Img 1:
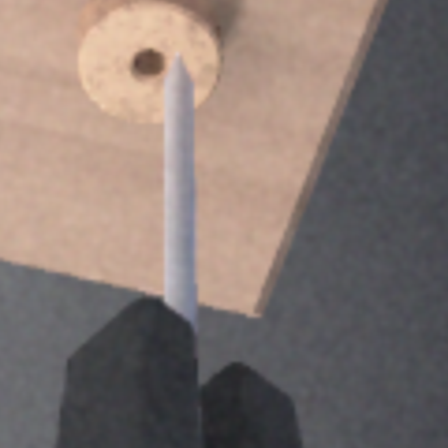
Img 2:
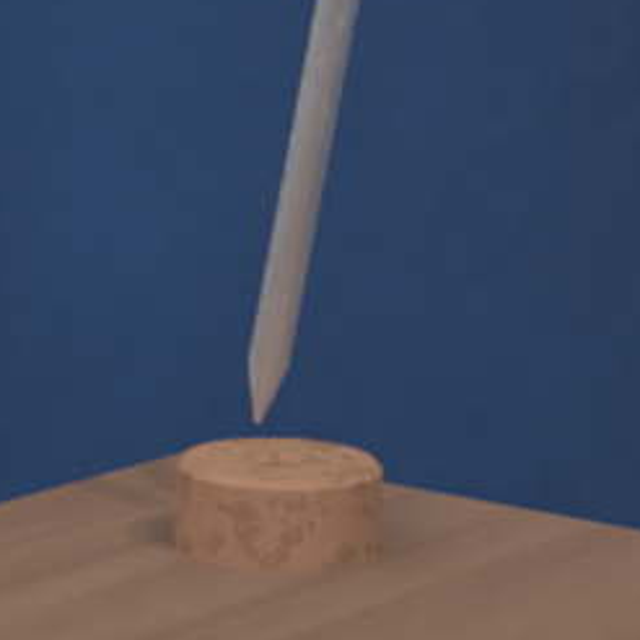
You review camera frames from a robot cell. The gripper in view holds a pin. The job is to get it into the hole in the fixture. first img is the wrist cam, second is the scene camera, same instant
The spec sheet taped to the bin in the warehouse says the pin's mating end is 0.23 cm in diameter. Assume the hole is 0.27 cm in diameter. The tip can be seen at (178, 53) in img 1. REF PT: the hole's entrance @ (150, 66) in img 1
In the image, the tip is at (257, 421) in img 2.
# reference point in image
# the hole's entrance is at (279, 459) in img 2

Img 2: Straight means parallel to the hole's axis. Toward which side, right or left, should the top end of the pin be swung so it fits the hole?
left
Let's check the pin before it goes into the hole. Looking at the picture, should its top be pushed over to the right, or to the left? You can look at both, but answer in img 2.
Left
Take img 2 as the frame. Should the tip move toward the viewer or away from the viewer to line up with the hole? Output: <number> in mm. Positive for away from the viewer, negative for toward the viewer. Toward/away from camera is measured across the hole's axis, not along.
-2.7
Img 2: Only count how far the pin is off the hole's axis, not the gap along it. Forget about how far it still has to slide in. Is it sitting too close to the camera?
No
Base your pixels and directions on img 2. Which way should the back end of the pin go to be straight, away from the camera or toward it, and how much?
Away from the camera, 6 degrees.
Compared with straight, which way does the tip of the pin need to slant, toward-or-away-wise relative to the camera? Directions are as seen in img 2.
Toward the camera
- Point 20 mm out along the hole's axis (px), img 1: (163, 210)
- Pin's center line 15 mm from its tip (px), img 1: (179, 187)
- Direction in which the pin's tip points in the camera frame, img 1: [0.09, -0.63, 0.78]
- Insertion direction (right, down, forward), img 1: [0.05, -0.48, 0.88]
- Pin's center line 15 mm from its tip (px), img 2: (304, 176)
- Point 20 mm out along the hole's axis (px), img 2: (289, 114)
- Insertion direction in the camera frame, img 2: [-0.03, 1.00, 0.02]
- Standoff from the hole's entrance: 1.5 mm
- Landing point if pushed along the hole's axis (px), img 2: (256, 448)
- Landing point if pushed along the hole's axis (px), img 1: (177, 43)
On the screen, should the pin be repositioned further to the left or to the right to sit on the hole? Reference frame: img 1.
It should be repositioned further to the left.
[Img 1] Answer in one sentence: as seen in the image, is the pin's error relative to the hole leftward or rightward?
Its error is rightward.
